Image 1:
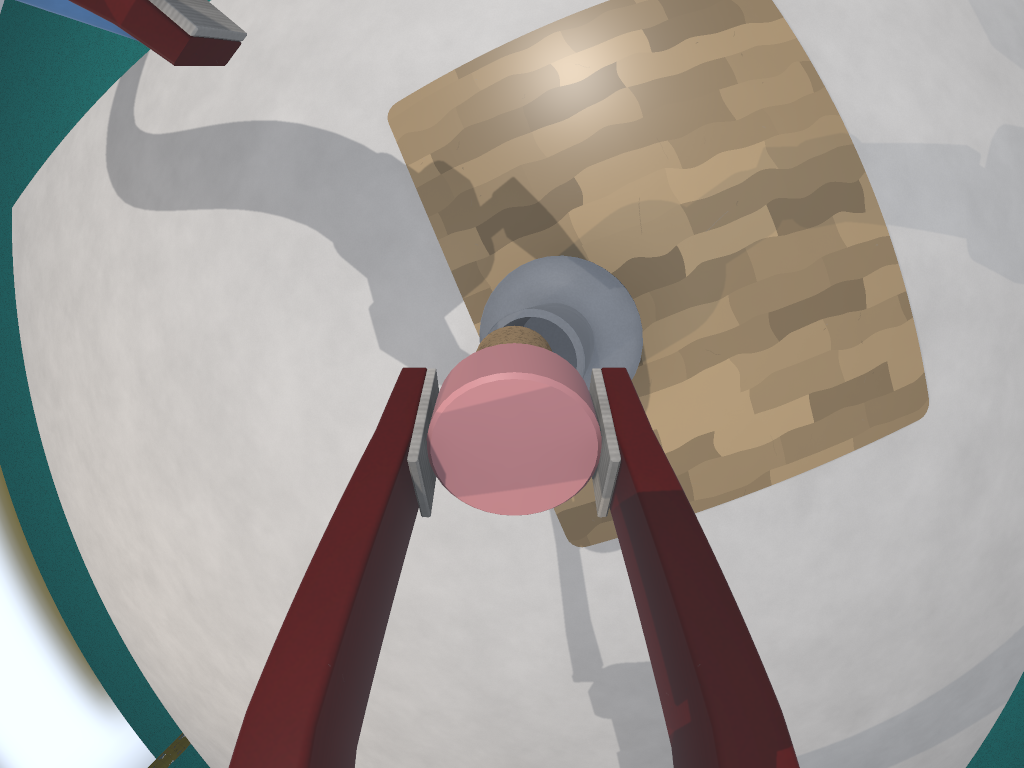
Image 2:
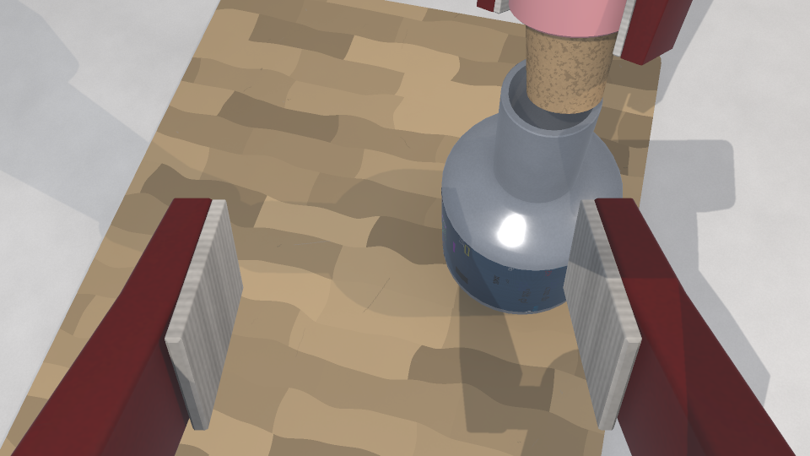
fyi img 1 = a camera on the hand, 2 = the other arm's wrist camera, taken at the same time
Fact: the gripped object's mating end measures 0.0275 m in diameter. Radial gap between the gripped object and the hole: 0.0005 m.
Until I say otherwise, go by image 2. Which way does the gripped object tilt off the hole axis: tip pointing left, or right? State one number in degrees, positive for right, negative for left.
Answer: 6
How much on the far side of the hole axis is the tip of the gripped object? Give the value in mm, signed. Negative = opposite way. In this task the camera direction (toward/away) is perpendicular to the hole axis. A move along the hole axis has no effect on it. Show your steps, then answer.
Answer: Image 2: tip at [564, 91], hole at [551, 93]
Image 1: tip at [514, 363], hole at [531, 362]
Let g be the gap along the axis, d the offset away from image 2's camera, and s the offset to the right in image 2
s ≈ 3.8 mm
In image 2 it looks 1.4 mm out along the axis: 0.59 g + 0.81 d - 0.01 s = 1.4
In image 1 it looks -3.2 mm across the axis (down is positive): 0.95 d - 0.31 s = -3.2
Solving: g = 5.4 mm, d = -2.1 mm
So: -2.1
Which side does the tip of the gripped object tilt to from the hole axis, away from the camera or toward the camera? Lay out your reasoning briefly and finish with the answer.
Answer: Tip at [564, 91]
30 mm back along its center line: [574, 4]
If it were straight, that would be at [580, 28]
The difference has a component of 26.9 px away from the camera
At about 2.72 px/mm, that's 26.9 / 2.72 = 9.9 mm
Its rear end leans asin(9.9 / 30) = 19° that way, so its tip points toward the camera
So: Toward
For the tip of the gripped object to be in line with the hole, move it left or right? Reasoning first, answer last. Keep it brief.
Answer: Tip at [564, 91], hole at [551, 93]
Gap along the axis ≈ 5.4 mm
Pushed straight in, it lands at [561, 101]
Its miss has a component of 11.7 px right
Scale that way ≈ 3.09 px/mm
Offset = 11.7 / 3.09 = 3.8 mm
So: Left
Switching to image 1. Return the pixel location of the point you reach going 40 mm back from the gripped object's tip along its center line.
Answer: [514, 437]
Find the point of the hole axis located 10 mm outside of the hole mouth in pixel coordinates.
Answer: [524, 367]
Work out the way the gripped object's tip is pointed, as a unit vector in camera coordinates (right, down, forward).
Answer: [0.00, -0.46, 0.89]
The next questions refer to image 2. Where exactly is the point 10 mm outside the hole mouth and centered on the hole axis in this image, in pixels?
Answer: [556, 75]
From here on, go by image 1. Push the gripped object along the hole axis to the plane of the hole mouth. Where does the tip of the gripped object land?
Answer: [518, 360]
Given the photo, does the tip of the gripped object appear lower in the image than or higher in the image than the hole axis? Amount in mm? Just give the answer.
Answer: Higher, 0.5 mm
